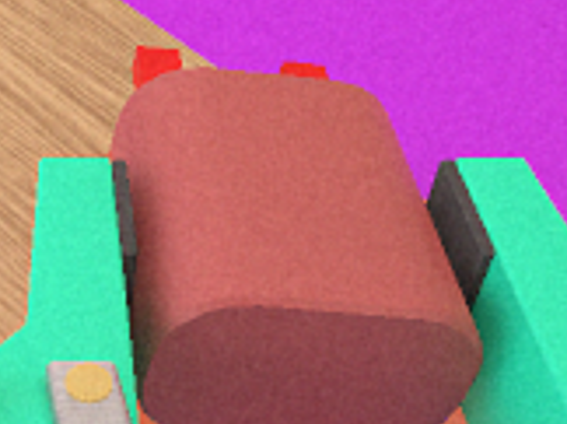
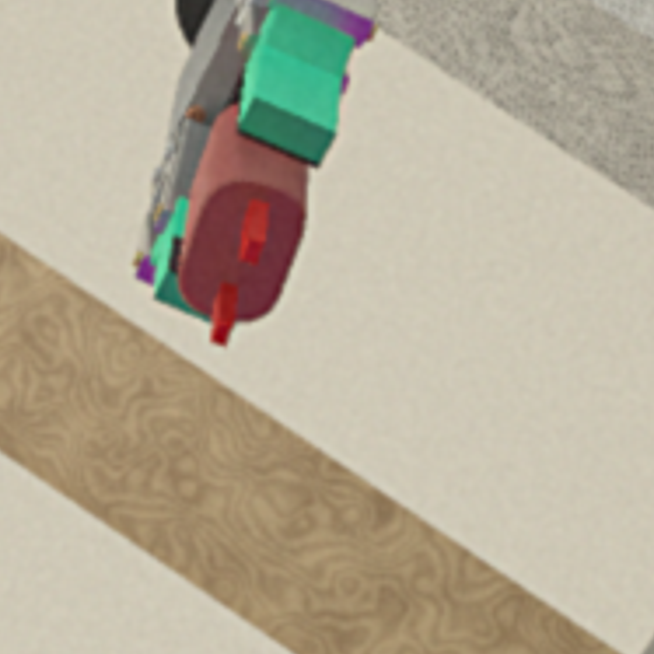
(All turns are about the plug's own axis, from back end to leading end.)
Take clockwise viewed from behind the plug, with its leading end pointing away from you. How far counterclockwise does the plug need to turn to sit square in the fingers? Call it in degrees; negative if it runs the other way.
7
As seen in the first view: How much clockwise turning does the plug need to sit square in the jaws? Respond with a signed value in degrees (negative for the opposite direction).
-7
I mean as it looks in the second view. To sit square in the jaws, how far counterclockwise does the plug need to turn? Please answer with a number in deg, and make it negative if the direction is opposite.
-7
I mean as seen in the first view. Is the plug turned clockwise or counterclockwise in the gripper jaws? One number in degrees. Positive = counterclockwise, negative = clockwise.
-7
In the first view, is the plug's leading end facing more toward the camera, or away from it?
away
